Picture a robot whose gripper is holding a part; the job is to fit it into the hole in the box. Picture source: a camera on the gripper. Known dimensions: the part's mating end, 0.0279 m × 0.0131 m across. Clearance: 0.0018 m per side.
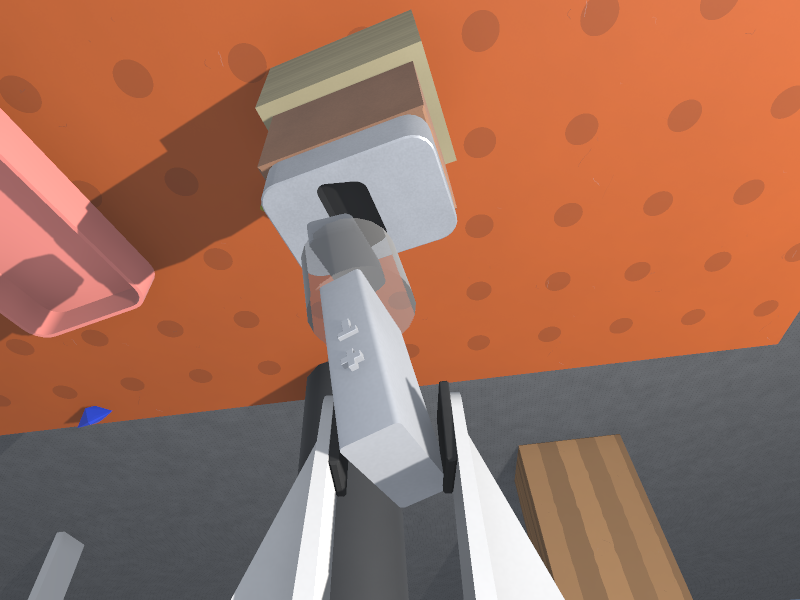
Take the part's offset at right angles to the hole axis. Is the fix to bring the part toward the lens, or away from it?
Away from the lens, 5.5 mm.

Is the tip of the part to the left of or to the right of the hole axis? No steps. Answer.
left

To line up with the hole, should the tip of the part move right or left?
right

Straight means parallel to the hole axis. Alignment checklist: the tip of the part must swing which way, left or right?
right

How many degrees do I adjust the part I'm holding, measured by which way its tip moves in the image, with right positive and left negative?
8°

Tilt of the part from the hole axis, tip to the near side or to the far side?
far side

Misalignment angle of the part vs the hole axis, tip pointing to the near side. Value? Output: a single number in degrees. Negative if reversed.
-4

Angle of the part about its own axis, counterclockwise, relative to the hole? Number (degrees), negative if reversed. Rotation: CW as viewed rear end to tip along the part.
4

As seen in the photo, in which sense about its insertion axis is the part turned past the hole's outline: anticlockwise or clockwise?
anticlockwise

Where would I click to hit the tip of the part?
(347, 247)

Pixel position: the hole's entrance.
(355, 216)

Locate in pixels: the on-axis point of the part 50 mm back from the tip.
(375, 366)

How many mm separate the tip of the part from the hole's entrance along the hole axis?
25.0 mm

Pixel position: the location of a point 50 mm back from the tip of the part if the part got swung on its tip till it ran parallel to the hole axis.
(343, 378)

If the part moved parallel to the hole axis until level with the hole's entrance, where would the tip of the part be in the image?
(348, 203)
